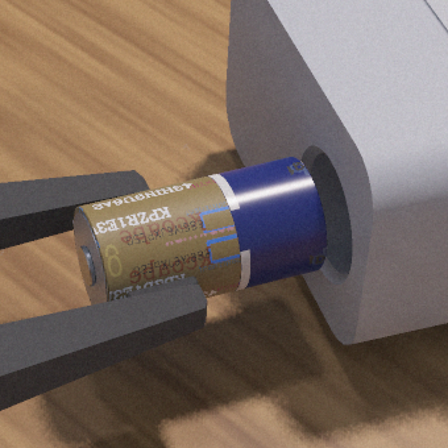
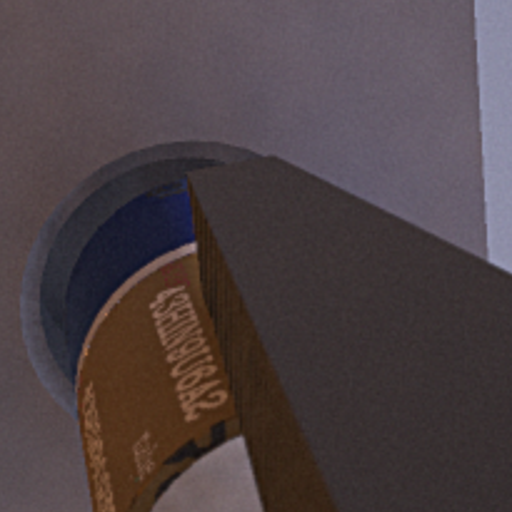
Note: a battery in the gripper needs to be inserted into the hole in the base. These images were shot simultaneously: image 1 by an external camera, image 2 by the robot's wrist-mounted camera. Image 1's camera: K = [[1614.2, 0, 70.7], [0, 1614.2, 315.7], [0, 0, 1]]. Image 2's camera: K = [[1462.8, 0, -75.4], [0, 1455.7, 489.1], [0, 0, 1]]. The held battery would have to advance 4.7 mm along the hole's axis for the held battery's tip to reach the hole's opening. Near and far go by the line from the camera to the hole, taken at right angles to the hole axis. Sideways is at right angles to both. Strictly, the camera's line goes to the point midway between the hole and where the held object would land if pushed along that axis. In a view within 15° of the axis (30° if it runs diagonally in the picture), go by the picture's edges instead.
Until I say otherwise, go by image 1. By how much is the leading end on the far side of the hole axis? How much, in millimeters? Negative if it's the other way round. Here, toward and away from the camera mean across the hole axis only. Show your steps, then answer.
Image 1: leading end at (304, 213), hole at (324, 215)
Image 2: leading end at (202, 310), hole at (182, 303)
Let g be the gap along the axis, d the offset away from image 1's camera, and s the offset downward in image 1
s ≈ -1.3 mm
In image 1 it looks 4.2 mm out along the axis: 0.95 g + 0.32 d = 4.2
In image 2 it looks 1.3 mm out along the axis: 0.34 g - 0.8 d + 0.49 s = 1.3
Solving: g = 4.6 mm, d = -0.5 mm
Answer: -0.5
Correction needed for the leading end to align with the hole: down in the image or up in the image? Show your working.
Leading end at (304, 213), hole at (324, 215)
Gap along the axis ≈ 4.7 mm
Pushed straight in, it lands at (324, 209)
Its miss has a component of 6.1 px up in the image
Scale that way ≈ 4.49 px/mm
Offset = 6.1 / 4.49 = 1.4 mm
Answer: down
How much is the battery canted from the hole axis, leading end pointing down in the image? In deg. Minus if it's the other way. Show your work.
Leading end at (304, 213)
50 mm back along its center line: (90, 265)
If it were straight, that would be at (87, 258)
The difference has a component of 7.2 px down in the image
At about 4.61 px/mm, that's 7.2 / 4.61 = 1.6 mm
Its tail end leans asin(1.6 / 50) = 2° that way, so its leading end points up in the image
Answer: -2
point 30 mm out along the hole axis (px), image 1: (196, 242)
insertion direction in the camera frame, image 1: [0.96, -0.21, 0.16]
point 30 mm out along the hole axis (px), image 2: (233, 421)
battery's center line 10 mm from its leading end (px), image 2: (217, 349)
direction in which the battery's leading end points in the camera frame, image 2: [0.03, -0.46, 0.89]
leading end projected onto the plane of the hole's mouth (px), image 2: (195, 295)
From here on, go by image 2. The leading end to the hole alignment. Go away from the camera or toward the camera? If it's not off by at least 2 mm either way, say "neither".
neither
